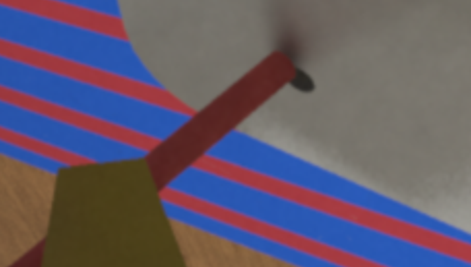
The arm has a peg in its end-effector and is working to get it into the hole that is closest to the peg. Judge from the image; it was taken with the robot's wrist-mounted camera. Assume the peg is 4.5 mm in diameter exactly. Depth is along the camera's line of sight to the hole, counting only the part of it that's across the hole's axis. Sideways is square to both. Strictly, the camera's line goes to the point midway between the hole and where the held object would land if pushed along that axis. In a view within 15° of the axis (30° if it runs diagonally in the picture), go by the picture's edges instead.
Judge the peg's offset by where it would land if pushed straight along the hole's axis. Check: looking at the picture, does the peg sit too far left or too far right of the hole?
Too far left

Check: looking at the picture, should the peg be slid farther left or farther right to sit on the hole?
Farther right

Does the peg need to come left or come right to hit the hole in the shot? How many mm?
Right, 3 mm

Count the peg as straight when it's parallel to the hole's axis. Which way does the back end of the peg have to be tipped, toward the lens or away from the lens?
Away from the lens

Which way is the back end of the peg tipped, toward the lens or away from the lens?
Toward the lens

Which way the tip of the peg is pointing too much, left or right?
It points too much to the right.

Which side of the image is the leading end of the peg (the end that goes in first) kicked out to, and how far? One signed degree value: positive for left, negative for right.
-12°

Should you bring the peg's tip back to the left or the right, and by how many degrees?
The left, 12°

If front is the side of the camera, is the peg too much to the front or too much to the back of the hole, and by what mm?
Too much to the front, 2 mm.

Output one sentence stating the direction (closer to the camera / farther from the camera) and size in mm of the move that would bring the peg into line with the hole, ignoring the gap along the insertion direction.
Move it 2 mm farther from the camera.

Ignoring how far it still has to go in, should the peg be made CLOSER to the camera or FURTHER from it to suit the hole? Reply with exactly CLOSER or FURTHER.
FURTHER
